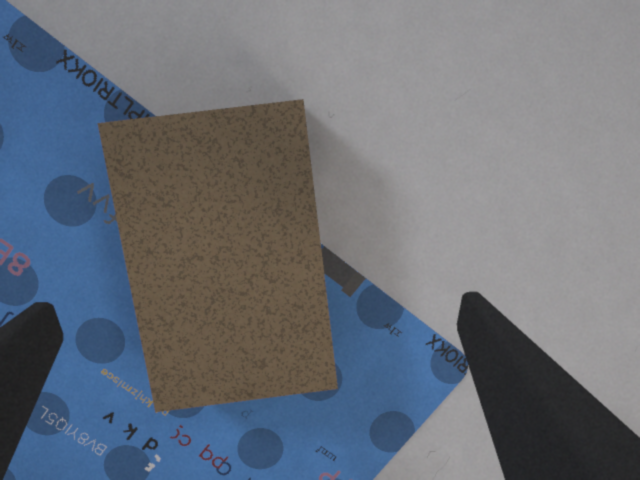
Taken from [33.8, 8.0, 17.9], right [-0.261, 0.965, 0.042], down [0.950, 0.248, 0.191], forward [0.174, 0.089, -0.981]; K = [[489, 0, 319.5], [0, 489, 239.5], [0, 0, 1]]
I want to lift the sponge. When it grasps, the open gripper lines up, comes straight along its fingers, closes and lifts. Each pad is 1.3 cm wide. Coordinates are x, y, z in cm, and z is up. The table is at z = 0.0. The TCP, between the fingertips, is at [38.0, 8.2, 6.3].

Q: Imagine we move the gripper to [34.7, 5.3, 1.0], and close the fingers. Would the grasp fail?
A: No

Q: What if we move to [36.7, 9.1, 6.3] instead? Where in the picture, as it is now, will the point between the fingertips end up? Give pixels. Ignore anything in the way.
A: [311, 276]

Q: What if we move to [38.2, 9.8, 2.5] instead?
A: [316, 291]
